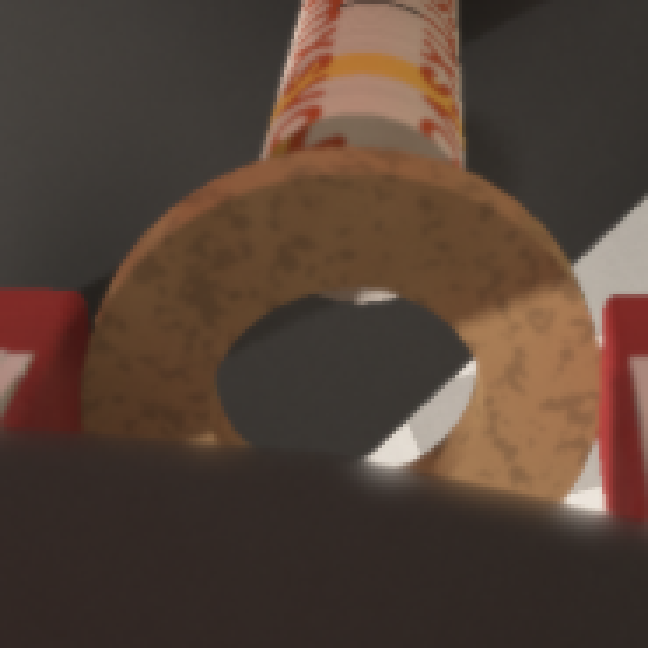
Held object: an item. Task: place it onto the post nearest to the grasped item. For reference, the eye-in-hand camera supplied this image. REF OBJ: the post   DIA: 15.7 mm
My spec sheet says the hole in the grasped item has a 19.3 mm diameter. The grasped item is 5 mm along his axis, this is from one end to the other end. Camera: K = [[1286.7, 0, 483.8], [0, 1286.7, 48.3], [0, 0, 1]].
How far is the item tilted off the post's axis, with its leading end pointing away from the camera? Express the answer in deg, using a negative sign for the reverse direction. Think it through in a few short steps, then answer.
If it were straight, the item would be seen about 36° from end-on
It's seen about 34° from end-on
Its back end leans 36 - 34 = 2° nearer to the camera, so its leading end points further from the camera
Final answer: 2
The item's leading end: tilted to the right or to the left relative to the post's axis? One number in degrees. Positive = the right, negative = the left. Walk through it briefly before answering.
Leading end at (347, 371)
10 mm back along its center line: (349, 457)
If it were straight, that would be at (338, 462)
The difference has a component of 10.4 px to the right
At about 15.02 px/mm, that's 10.4 / 15.02 = 0.7 mm
Its back end leans asin(0.7 / 10) = 4° that way, so its leading end points to the left
Final answer: -4
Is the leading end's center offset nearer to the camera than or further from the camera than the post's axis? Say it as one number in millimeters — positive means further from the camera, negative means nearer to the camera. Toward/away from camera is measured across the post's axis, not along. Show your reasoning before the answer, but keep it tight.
Leading end at (347, 371), post at (359, 210)
Gap along the axis ≈ 3.1 mm
Pushed straight on, it lands at (349, 346)
Its miss has a component of 136.2 px further from the camera
Scale that way ≈ 11.51 px/mm
Offset = 136.2 / 11.51 = 11.8 mm
Final answer: 11.8
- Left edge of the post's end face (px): (250, 200)
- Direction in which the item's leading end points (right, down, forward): [-0.11, -0.35, 0.93]
